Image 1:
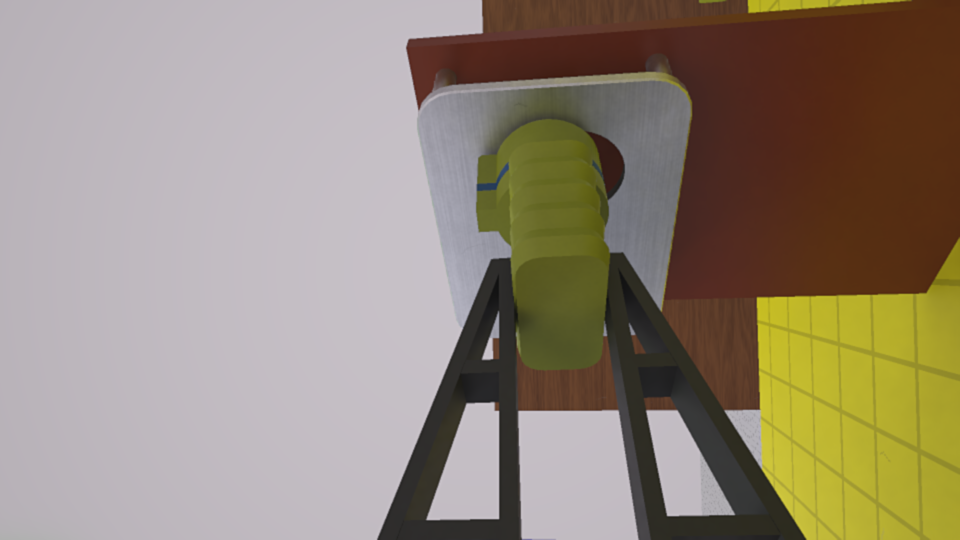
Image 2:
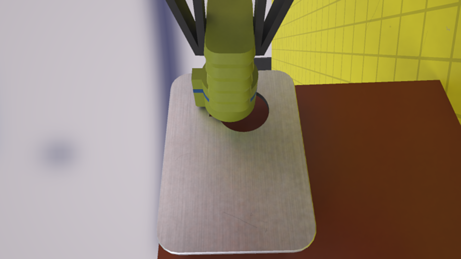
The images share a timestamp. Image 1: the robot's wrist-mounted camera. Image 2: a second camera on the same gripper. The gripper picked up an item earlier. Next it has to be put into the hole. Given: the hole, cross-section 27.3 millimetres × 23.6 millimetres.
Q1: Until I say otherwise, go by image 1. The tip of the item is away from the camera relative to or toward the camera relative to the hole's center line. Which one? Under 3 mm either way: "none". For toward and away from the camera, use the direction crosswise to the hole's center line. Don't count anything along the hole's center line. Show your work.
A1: Image 1: tip at (546, 161), hole at (573, 173)
Image 2: tip at (229, 101), hole at (243, 109)
Let g be the gap along the axis, d the offset away from image 1's camera, and s the offset to the right in image 1
s ≈ -6.0 mm
In image 1 it looks -3.4 mm out along the axis: 0.6 g + 0.8 d + 0.03 s = -3.4
In image 2 it looks 3.7 mm out along the axis: 0.55 g - 0.83 d + 0.05 s = 3.7
Solving: g = 0.6 mm, d = -4.4 mm
=> toward
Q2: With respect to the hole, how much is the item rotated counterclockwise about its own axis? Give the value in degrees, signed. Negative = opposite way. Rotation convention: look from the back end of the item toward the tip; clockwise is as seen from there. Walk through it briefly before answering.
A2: Across its tip, its midline runs from (490, 165) to (603, 158)
Matched to the hole, that would run from (490, 165) to (603, 157)
So it's rolled about 1° clockwise
=> -1
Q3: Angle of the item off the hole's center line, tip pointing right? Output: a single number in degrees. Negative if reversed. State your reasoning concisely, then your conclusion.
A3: Tip at (546, 161)
30 mm back along its center line: (555, 252)
If it were straight, that would be at (548, 252)
The difference has a component of 6.3 px right
At about 5.18 px/mm, that's 6.3 / 5.18 = 1.2 mm
Its back end leans asin(1.2 / 30) = 2° that way, so its tip points left
=> -2
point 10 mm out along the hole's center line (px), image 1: (575, 201)
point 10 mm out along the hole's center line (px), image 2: (243, 96)
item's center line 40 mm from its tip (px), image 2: (229, 35)
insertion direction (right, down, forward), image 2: [0.04, 0.50, 0.87]
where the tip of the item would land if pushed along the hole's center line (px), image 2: (229, 102)
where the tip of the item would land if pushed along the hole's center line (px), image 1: (546, 160)
